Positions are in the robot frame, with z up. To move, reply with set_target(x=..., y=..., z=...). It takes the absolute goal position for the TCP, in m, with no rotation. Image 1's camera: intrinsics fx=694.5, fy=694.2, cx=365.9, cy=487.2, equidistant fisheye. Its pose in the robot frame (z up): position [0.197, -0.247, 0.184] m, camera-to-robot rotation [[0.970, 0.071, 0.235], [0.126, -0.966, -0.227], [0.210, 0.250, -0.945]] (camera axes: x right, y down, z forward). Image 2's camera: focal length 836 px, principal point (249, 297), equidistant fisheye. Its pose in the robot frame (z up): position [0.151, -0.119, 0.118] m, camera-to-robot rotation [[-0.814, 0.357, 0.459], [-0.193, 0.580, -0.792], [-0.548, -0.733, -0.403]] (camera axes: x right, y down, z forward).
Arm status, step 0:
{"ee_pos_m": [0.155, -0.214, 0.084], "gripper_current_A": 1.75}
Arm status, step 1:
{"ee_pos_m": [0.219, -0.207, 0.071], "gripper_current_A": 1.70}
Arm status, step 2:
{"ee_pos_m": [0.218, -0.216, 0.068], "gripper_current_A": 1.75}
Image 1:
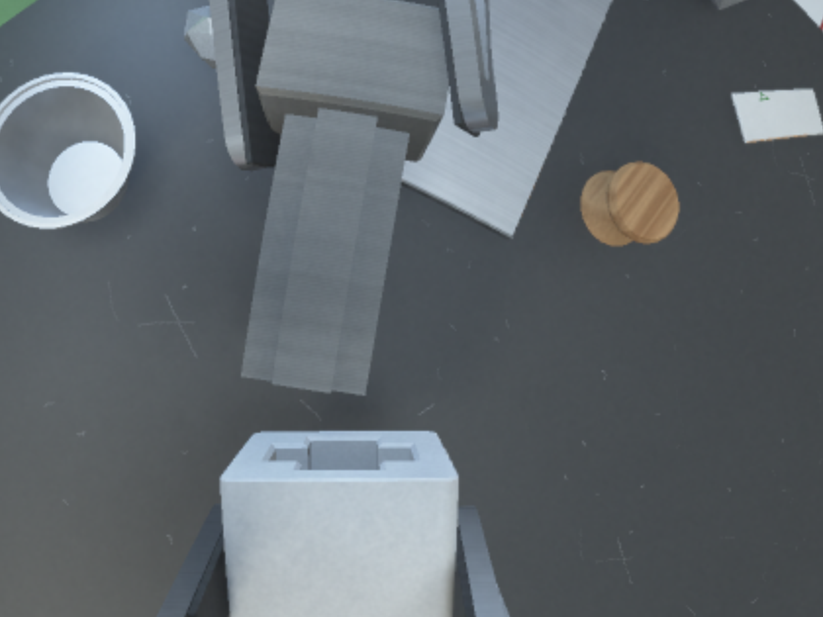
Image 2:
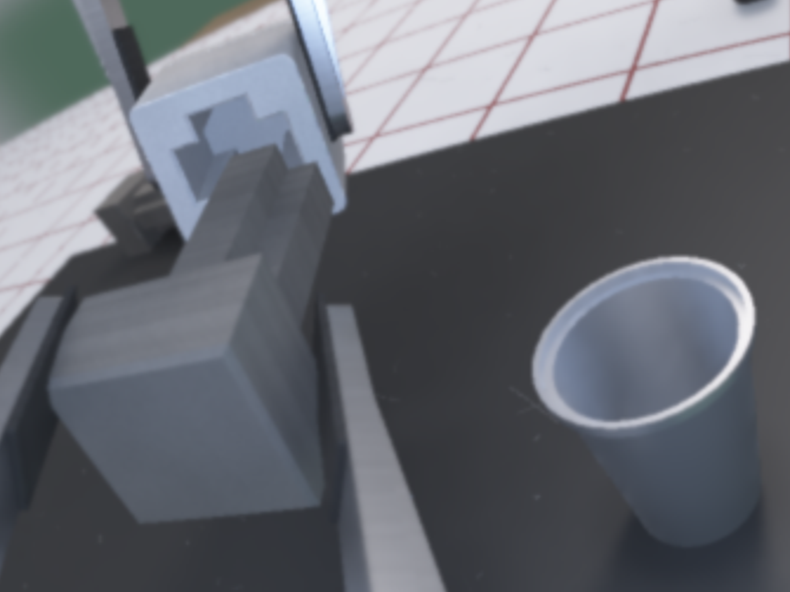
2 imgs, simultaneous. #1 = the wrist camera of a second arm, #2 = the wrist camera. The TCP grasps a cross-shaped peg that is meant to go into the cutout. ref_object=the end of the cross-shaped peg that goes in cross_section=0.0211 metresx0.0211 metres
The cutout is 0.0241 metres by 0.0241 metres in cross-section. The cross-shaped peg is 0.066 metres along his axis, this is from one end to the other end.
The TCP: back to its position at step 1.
set_target(x=0.219, y=-0.207, z=0.071)

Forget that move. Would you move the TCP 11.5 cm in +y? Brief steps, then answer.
Now at [0.218, -0.216, 0.068]
Move by [0.000, 0.115, 0.000]
x: 0.218 + 0.000 = 0.218
y: -0.216 + 0.115 = -0.101
z: 0.068 + 0.000 = 0.068
Answer: set_target(x=0.218, y=-0.101, z=0.068)
